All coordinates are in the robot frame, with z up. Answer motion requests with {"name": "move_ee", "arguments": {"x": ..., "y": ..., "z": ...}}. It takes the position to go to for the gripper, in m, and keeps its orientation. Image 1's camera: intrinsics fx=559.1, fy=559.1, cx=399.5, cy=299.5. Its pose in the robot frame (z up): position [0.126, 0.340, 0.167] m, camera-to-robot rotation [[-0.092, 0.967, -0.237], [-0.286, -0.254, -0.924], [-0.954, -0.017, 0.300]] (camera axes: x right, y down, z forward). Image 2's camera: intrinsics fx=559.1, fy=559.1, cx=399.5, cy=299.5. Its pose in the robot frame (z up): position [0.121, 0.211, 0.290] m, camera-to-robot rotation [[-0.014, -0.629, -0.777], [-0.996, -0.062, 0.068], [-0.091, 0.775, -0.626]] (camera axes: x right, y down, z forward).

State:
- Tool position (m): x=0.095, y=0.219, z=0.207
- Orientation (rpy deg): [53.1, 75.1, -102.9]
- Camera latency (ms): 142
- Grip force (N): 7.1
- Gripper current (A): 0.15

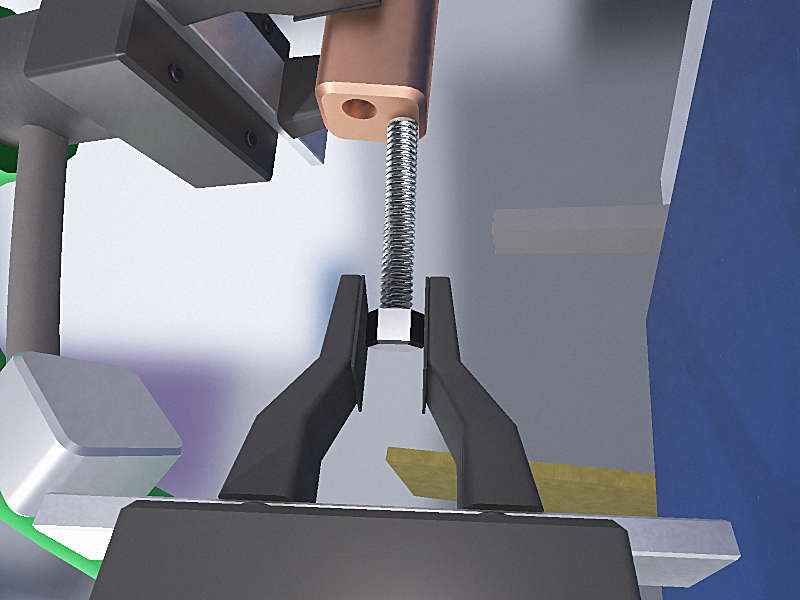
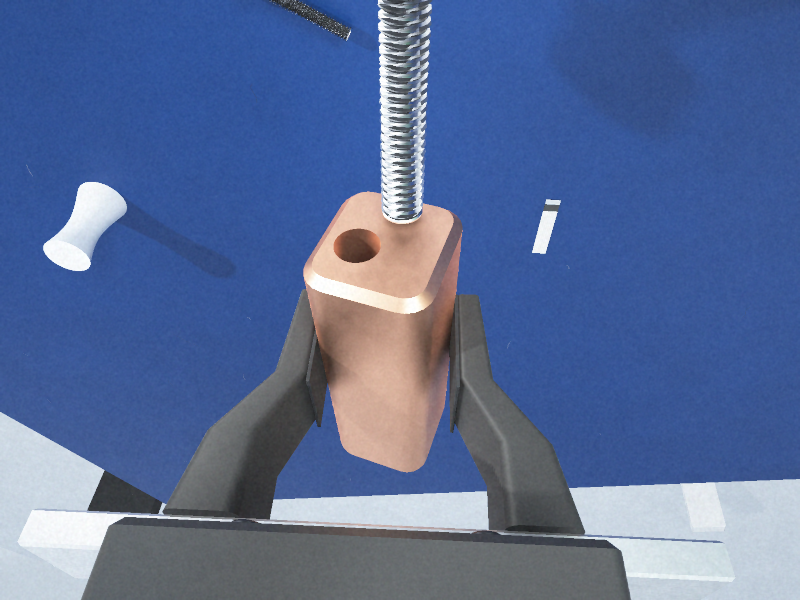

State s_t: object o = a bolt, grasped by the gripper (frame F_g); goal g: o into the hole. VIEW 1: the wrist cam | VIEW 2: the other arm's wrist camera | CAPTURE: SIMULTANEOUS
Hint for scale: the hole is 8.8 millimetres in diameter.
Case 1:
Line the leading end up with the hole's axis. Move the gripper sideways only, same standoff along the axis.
{"name": "move_ee", "arguments": {"x": 0.095, "y": 0.226, "z": 0.216}}

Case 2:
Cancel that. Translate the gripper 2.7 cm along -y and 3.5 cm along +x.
{"name": "move_ee", "arguments": {"x": 0.130, "y": 0.192, "z": 0.207}}

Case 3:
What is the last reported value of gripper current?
0.15 A
